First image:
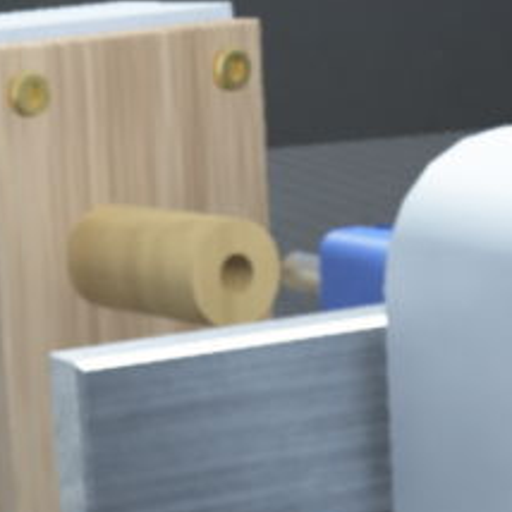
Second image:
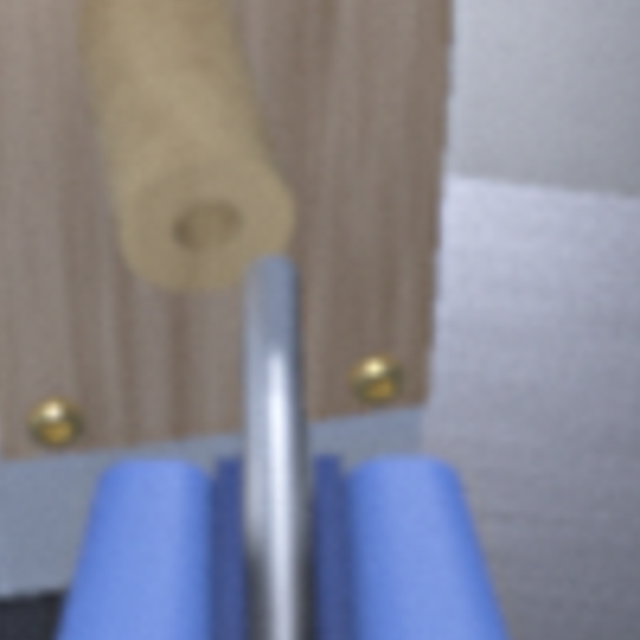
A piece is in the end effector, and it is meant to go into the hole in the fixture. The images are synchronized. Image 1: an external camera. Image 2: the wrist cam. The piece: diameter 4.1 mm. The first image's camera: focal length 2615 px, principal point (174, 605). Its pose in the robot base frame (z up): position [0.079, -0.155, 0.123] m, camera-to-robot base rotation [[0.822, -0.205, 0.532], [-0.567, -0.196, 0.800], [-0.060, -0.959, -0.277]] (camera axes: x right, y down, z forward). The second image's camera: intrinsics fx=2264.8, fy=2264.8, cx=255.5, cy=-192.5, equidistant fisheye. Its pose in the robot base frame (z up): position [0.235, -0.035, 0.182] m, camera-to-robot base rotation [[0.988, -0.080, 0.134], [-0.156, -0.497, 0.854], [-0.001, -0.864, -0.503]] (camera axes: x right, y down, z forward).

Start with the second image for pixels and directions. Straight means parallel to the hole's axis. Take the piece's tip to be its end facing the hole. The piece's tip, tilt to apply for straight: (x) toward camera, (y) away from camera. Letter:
x
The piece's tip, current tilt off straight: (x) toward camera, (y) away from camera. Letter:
y
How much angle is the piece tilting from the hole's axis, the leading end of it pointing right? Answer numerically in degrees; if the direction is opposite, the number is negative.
+9.9
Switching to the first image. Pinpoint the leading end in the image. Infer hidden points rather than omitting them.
(296, 270)
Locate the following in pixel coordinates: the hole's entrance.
(236, 274)
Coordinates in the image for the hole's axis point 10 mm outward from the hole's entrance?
(291, 282)
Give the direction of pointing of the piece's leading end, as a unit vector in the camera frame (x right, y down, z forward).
[-0.44, -0.22, 0.87]
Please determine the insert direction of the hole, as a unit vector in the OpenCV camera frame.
[-0.59, -0.19, 0.78]
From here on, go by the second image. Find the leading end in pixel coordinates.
(270, 278)
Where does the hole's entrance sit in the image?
(207, 226)
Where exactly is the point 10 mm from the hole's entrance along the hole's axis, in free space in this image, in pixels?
(233, 321)
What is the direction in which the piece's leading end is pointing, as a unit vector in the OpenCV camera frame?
[-0.01, -0.50, 0.87]
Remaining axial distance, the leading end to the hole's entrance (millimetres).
6.9 mm
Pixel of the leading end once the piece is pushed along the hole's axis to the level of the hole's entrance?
(251, 214)
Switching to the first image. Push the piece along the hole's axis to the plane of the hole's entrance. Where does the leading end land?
(258, 265)
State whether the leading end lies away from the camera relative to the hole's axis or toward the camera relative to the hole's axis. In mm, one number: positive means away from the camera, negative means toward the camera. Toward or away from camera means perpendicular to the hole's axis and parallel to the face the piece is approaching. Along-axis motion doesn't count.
+2.9
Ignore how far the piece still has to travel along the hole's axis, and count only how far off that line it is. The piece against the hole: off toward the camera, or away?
away
